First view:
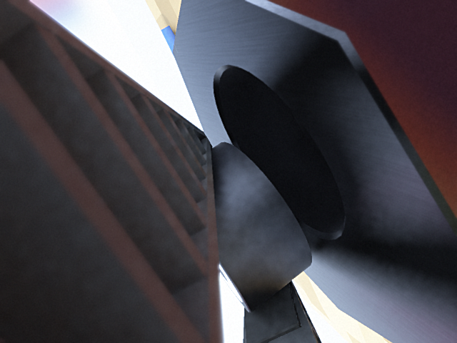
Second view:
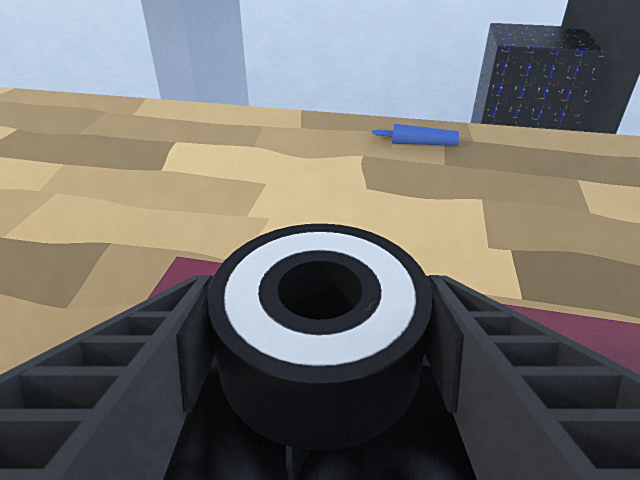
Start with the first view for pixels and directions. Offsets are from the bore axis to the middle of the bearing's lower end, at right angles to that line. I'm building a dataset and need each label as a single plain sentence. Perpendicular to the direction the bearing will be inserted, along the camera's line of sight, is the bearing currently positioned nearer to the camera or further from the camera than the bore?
It is positioned further from the camera.

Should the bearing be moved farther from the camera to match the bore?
No

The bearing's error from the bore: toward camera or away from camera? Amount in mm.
Away from camera, 26.4 mm.

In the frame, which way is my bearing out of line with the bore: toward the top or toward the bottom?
bottom
